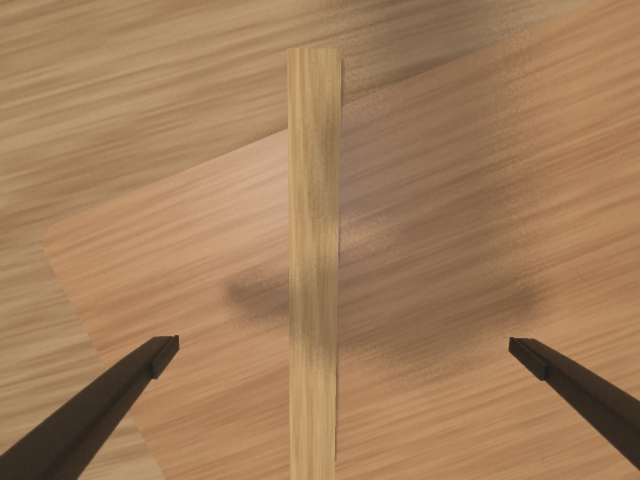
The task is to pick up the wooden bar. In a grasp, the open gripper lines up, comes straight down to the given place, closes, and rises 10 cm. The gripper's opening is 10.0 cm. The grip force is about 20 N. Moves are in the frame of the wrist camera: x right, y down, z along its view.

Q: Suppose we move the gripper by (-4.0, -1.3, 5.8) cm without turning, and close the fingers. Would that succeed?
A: Yes.

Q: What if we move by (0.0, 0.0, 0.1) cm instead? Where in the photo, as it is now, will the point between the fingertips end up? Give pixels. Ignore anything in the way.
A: (344, 341)

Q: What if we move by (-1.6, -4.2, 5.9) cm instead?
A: (301, 216)
